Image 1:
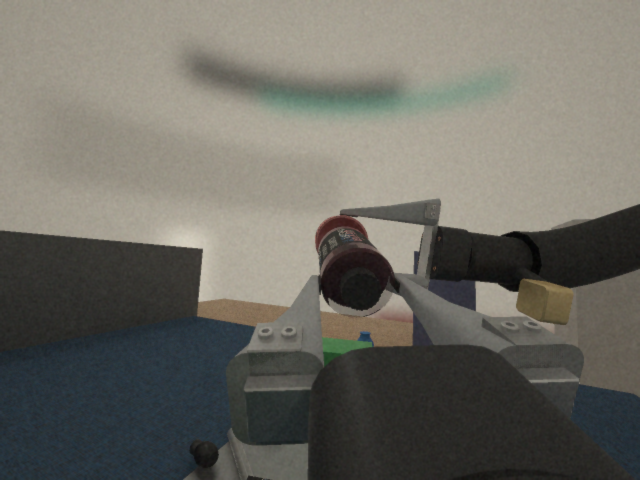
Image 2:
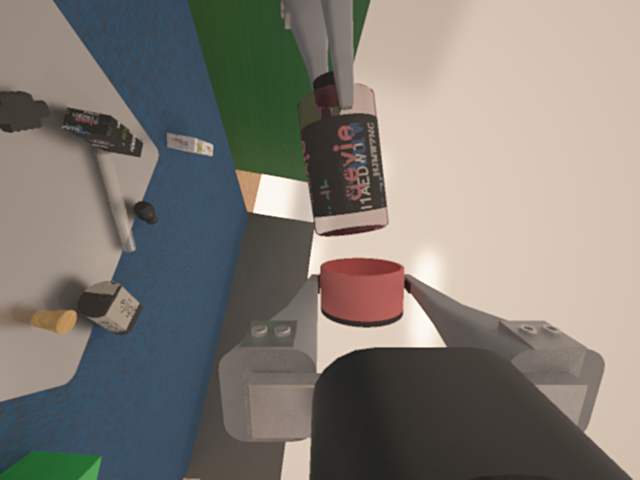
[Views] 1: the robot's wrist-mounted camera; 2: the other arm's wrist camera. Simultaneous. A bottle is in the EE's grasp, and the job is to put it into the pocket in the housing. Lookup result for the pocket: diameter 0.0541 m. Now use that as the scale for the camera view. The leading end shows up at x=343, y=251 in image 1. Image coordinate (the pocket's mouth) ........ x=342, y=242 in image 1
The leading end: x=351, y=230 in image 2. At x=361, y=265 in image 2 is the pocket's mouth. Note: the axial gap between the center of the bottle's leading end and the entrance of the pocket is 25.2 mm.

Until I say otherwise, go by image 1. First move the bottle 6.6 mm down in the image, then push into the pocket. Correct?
Not yet. That move goes the wrong way. Tilt the bottle's back end 8° up in the image, pivoting on its leading end. Move the bottle 6.6 mm up in the image. Then push it straight in.
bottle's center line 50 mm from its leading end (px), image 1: x=350, y=267
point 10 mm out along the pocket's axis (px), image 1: x=343, y=243
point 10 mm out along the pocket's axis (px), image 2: x=361, y=251
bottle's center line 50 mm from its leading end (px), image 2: x=342, y=157
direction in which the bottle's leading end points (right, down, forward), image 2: [0.15, 0.98, 0.14]
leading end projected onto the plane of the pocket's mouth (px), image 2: x=351, y=265
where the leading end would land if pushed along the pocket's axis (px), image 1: x=341, y=248
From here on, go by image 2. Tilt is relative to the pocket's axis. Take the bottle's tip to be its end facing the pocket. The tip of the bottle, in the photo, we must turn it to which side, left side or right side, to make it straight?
left
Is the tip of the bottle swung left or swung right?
It's swung right.
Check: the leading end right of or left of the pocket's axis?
left
